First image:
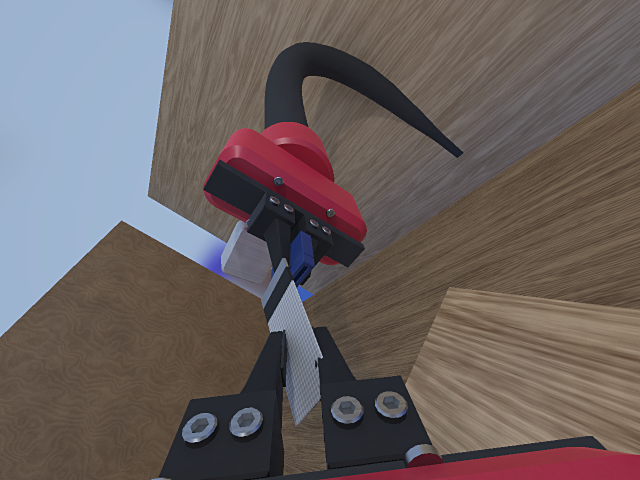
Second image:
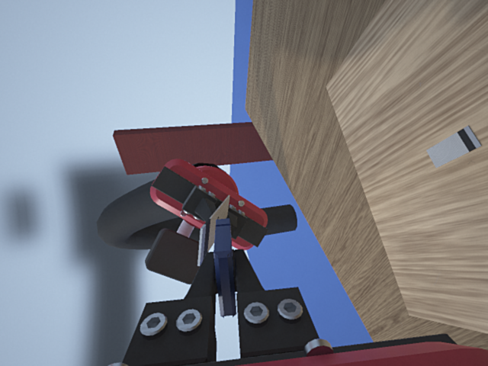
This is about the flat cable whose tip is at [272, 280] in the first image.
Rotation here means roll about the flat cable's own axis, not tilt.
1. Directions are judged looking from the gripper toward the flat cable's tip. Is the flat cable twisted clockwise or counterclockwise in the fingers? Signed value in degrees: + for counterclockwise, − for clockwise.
-29
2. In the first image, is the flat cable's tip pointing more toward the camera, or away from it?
away
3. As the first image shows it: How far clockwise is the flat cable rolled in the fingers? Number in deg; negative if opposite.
29
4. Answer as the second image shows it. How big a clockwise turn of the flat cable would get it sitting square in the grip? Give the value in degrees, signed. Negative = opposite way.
29
